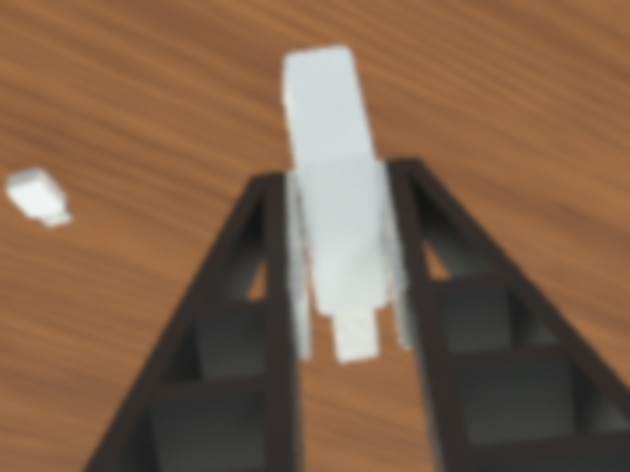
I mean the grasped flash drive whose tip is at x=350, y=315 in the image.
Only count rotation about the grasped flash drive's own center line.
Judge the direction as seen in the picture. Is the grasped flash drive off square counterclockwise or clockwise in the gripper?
counterclockwise

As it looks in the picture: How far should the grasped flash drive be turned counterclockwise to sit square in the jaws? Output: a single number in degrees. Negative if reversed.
-4
